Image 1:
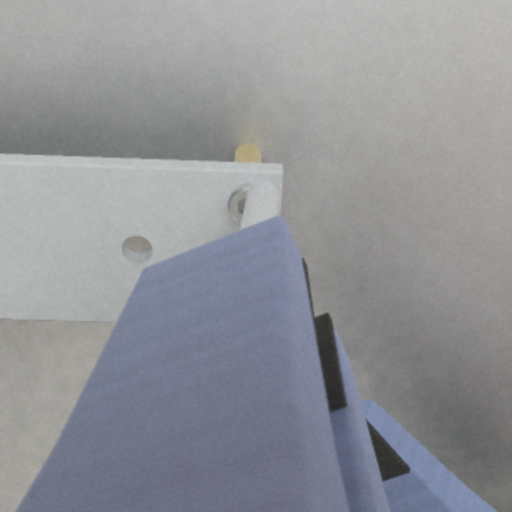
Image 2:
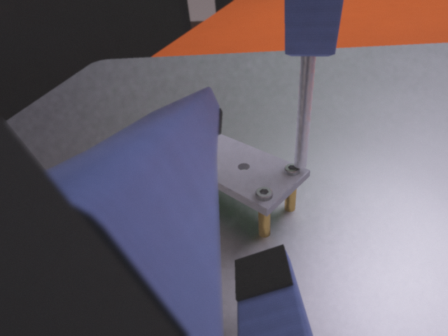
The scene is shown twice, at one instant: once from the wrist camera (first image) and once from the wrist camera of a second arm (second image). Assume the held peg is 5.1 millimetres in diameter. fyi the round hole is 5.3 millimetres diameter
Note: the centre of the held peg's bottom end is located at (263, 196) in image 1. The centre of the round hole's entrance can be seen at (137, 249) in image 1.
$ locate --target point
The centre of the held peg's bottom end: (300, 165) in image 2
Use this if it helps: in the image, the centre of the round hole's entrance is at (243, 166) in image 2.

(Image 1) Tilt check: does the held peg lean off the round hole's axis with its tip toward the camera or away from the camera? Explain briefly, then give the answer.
If it were straight, the held peg would be seen about 23° from end-on
It's seen about 17° from end-on
Its rear end leans 23 - 17 = 6° toward the camera, so its tip points away from the camera
Answer: Away
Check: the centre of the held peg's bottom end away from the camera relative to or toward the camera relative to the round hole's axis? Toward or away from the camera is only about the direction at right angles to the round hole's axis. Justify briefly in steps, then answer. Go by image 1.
Image 1: tip at (263, 196), round hole at (137, 249)
Image 2: tip at (300, 165), round hole at (243, 166)
Let g be the gap along the axis, d the offset away from image 1's camera, and s the offset to the right in image 1
s ≈ 19.4 mm
In image 1 it looks -13.7 mm out along the axis: 0.48 g + 0.87 d - 0.14 s = -13.7
In image 2 it looks -1.0 mm out along the axis: 0.81 g - 0.39 d - 0.45 s = -1.0
Solving: g = 2.7 mm, d = -14.1 mm
Answer: Toward
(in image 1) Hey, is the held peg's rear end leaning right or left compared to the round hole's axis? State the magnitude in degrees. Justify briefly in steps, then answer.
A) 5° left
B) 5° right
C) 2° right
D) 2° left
Tip at (263, 196)
10 mm back along its center line: (260, 215)
If it were straight, that would be at (264, 222)
The difference has a component of 5.1 px left
At about 6.71 px/mm, that's 5.1 / 6.71 = 0.8 mm
Its rear end leans asin(0.8 / 10) = 5° that way, so its tip points right
Answer: A
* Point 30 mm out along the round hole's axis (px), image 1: (108, 351)
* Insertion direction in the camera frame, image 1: [0.00, -0.46, 0.89]
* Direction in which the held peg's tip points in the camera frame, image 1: [0.06, -0.36, 0.93]
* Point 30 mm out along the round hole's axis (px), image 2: (239, 102)
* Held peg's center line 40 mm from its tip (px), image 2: (307, 65)
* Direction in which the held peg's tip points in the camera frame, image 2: [0.05, 0.87, 0.50]
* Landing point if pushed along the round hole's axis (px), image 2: (299, 170)
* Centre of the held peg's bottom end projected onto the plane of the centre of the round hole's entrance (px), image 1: (262, 189)
